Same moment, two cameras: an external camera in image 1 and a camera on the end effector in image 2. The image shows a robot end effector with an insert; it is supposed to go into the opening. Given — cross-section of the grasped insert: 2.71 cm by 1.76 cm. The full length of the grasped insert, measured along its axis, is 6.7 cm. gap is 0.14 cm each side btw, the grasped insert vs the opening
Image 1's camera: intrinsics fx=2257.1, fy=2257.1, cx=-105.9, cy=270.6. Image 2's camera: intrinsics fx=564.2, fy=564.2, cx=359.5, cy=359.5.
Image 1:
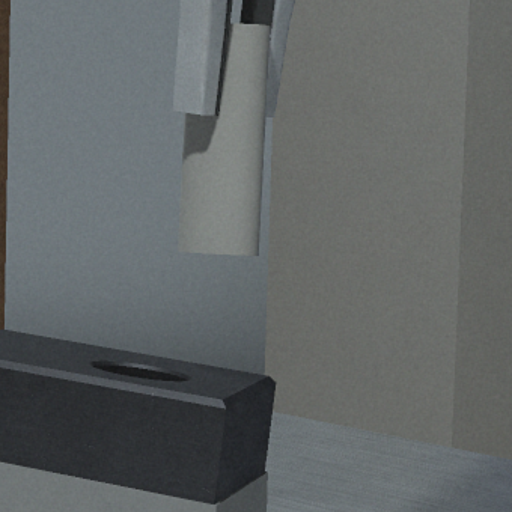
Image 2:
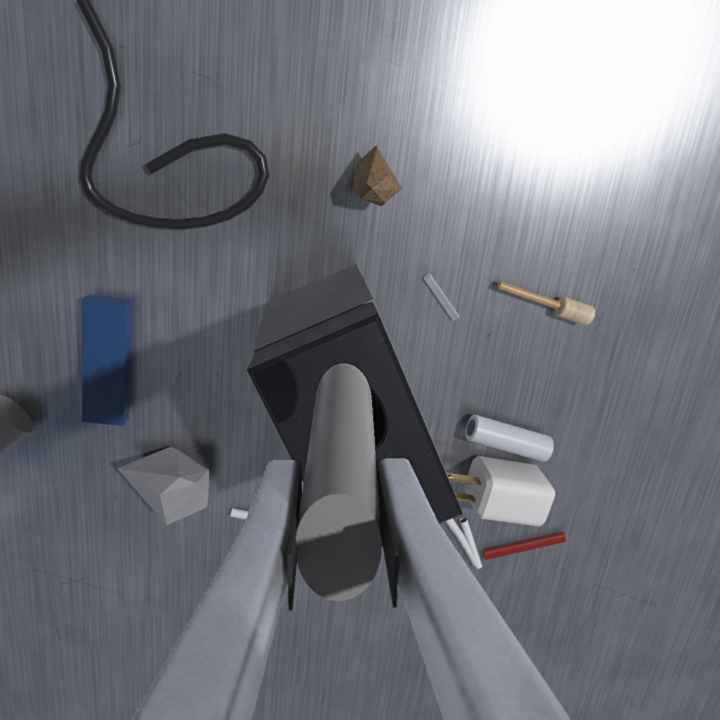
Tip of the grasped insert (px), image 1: (217, 253)
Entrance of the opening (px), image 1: (140, 371)
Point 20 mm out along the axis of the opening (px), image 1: (148, 305)
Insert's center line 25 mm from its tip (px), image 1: (222, 168)
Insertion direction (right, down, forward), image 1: [-0.10, 0.98, 0.15]
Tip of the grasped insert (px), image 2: (343, 403)
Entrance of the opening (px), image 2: (357, 416)
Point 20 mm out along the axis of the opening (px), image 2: (359, 436)
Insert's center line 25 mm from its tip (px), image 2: (342, 444)
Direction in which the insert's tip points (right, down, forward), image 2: [-0.01, -0.37, 0.93]
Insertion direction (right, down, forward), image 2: [-0.06, -0.25, 0.97]
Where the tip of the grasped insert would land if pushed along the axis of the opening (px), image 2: (340, 369)
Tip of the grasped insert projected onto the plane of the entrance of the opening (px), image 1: (202, 383)

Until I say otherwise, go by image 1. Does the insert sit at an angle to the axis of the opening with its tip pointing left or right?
Right

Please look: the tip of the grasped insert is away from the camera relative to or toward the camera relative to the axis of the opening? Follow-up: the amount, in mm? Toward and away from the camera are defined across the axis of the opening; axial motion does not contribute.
Toward, 7.4 mm

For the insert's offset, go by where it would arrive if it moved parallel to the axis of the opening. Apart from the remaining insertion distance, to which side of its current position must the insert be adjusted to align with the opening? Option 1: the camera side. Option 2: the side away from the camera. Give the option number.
2

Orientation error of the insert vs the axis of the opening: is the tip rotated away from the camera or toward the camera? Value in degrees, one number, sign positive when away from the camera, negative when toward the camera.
-7

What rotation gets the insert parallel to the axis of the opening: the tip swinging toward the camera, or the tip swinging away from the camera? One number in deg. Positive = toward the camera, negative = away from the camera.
-7

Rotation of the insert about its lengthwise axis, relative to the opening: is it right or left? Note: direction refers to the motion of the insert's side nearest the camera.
Left
